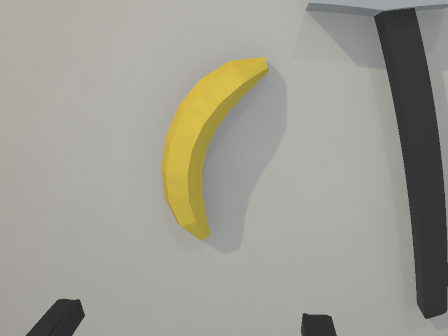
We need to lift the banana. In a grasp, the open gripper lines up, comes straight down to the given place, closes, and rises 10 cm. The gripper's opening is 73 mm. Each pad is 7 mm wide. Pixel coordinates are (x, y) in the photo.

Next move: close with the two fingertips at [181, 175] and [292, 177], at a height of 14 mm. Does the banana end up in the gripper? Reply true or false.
false
